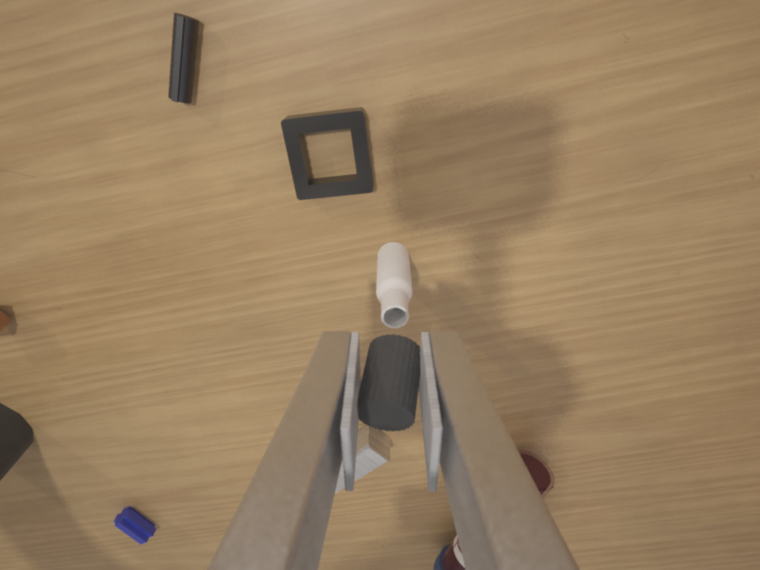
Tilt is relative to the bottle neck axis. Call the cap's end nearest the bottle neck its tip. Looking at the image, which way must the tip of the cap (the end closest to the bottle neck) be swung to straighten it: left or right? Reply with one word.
left

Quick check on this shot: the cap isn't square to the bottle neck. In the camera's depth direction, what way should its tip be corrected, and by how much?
Away from the camera, 15°

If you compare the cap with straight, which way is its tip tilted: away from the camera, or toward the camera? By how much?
Toward the camera, 15 degrees

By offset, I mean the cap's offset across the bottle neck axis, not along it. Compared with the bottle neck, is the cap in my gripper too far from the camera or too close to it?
It's too close to the camera.

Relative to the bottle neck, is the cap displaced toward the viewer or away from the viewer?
Toward the viewer
